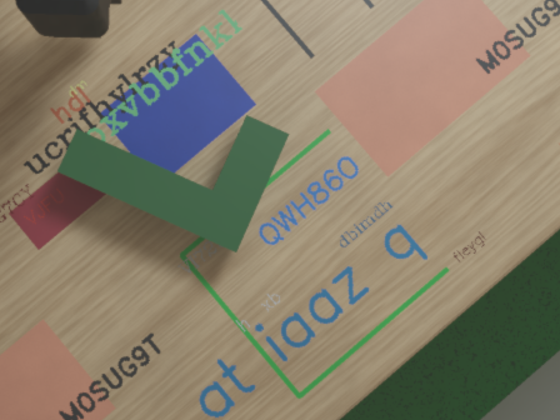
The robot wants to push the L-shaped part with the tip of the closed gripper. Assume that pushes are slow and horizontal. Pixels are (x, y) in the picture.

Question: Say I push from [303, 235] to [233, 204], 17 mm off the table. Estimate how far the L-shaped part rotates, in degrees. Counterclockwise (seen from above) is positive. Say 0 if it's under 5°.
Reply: 0

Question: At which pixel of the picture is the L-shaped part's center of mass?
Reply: [184, 183]

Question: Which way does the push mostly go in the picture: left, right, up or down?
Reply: left
